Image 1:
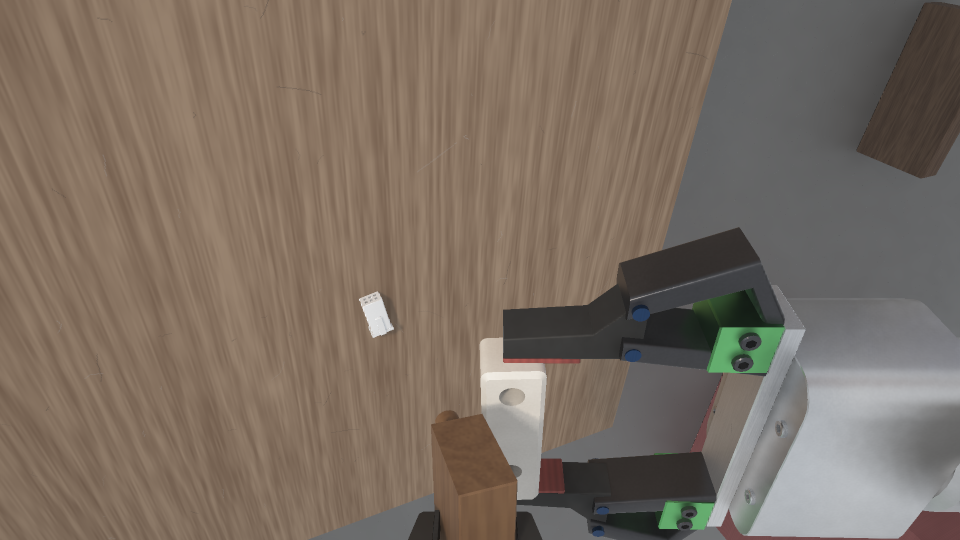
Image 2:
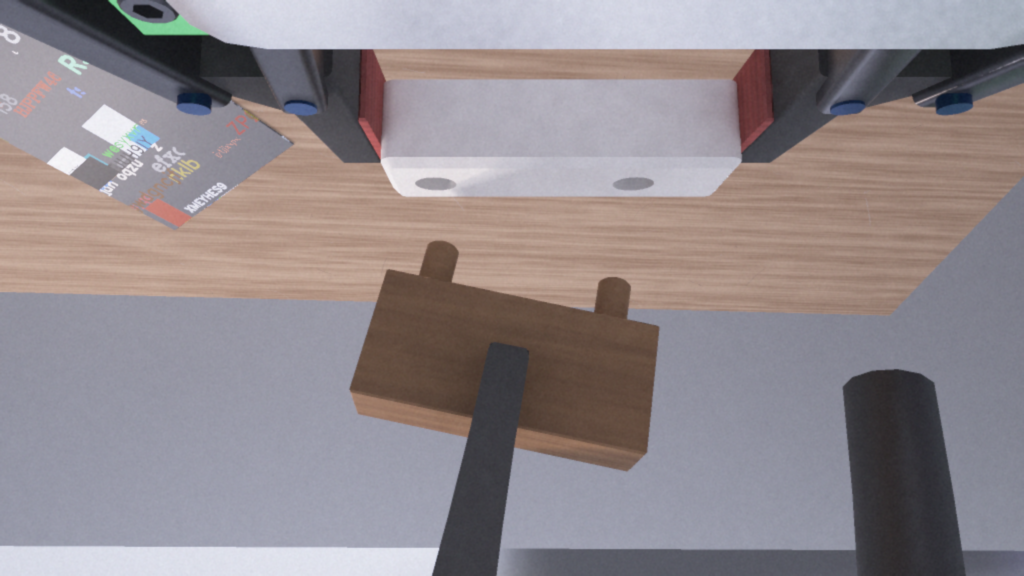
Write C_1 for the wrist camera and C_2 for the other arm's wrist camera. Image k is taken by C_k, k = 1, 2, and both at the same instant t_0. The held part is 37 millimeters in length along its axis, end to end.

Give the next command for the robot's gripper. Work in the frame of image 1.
Swing the held part's rear end 17° left and 11° to the far side, pivoting on its leading end. Roll it 3° counterclockwise, as seen from its rear end. Shift the held part 19.6 mm right. Then slide it straight in.
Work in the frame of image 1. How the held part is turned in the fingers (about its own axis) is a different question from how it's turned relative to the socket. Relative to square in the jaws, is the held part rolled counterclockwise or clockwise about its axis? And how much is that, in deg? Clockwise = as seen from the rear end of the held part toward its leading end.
0°
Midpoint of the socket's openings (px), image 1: [511, 436]
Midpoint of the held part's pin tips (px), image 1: [447, 468]
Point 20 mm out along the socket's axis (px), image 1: [515, 494]
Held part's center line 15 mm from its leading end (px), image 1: [462, 506]
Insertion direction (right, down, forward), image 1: [-0.01, -0.59, 0.80]
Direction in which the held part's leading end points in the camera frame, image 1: [-0.31, -0.40, 0.86]
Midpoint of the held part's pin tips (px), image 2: [529, 265]
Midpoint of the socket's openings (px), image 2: [534, 184]
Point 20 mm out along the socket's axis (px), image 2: [535, 289]
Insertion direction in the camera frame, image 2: [0.00, -0.98, 0.19]
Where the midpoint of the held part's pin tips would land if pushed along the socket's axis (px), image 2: [528, 213]
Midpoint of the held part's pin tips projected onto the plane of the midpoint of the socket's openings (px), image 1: [448, 437]
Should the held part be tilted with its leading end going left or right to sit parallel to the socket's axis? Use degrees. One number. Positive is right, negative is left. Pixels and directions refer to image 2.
-10
